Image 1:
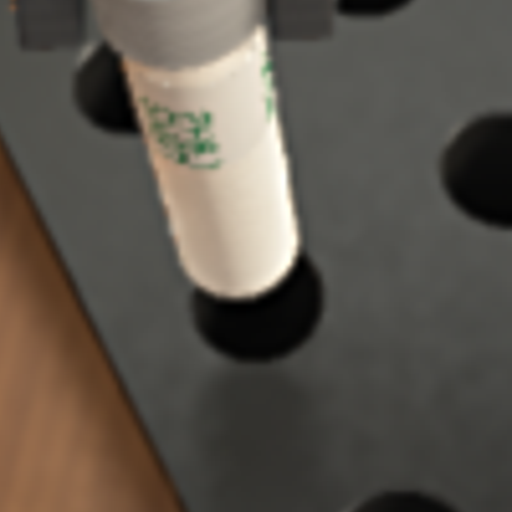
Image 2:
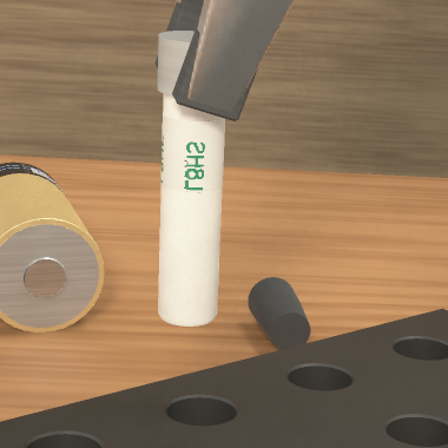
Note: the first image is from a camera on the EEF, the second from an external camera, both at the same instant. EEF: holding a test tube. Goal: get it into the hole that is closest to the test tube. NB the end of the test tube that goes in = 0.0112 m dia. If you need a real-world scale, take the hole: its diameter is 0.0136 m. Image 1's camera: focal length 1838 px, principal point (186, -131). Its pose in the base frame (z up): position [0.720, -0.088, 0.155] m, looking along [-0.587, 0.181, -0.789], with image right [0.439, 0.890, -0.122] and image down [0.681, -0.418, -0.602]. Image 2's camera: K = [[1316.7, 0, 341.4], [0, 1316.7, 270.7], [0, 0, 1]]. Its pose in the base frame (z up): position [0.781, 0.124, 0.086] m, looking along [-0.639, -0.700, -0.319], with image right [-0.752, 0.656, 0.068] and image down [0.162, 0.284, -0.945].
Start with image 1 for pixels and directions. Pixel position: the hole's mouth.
(256, 298)
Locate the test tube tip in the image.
(238, 245)
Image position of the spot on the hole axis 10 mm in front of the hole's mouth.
(246, 256)
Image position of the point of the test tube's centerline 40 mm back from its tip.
(186, 18)
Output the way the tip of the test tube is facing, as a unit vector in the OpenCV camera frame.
[0.12, 0.60, 0.79]
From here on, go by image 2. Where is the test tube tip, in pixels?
(187, 316)
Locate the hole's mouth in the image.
(201, 409)
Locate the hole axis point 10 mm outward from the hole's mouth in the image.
(203, 362)
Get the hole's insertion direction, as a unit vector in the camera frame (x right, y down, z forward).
[-0.07, 0.95, 0.32]
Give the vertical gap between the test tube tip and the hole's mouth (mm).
19.6 mm
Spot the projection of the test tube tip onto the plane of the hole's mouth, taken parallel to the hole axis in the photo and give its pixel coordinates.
(184, 410)
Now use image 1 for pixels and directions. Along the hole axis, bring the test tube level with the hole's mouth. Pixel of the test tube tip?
(256, 328)
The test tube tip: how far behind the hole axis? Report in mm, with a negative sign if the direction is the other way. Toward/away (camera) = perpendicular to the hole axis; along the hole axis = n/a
-3.3
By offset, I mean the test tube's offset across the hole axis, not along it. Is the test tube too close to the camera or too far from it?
Too close
